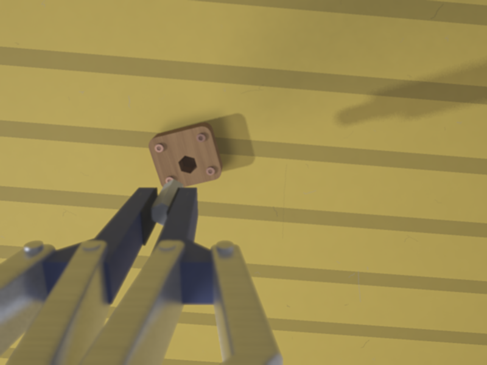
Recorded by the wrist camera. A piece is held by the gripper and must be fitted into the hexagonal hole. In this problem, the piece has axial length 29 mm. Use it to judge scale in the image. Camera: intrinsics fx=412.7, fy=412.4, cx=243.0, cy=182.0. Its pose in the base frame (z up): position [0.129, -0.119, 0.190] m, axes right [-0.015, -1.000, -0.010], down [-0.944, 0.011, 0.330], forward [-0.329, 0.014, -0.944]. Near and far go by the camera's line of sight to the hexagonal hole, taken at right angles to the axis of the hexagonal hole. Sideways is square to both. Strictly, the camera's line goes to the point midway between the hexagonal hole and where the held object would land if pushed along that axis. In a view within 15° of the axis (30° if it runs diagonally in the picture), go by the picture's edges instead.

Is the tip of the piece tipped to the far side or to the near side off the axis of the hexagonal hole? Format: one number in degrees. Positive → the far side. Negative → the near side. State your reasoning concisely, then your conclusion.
If it were straight, the piece would be seen about 22° from end-on
It's seen about 21° from end-on
Its rear end leans 22 - 21 = 1° to the near side, so its tip points to the far side
=> +1
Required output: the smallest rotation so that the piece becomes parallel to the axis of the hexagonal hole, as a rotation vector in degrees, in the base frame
[-1, -1, 0]
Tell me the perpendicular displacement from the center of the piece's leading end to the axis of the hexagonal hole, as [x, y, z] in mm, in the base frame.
[-1.0, -0.3, 0.0]
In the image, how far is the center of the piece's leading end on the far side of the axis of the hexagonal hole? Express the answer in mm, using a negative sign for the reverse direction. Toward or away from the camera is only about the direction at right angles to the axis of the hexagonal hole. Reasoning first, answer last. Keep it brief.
Tip at (174, 188), hexagonal hole at (187, 164)
Gap along the axis ≈ 39.3 mm
Pushed straight in, it lands at (187, 162)
Its miss has a component of 1.5 px to the near side
Scale that way ≈ 1.82 px/mm
Offset = 1.5 / 1.82 = 0.8 mm
=> -0.8
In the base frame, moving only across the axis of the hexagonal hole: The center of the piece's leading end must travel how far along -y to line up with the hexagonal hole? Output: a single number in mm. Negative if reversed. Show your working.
Move right ≈ 0.7 mm, along [-0.47, -0.89, 0.00]
Move to the far side ≈ 0.8 mm, along [-0.89, 0.47, 0.00]
y: 0.7 × -0.89 + 0.8 × 0.47 = -0.2 mm
=> +0.2
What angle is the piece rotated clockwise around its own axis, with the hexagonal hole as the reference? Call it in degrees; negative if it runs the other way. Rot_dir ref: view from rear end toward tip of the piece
+14
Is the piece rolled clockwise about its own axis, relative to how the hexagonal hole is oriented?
yes
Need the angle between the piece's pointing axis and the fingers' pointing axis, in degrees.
0
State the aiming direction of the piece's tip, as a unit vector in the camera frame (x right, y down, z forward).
[0.00, -0.31, 0.95]
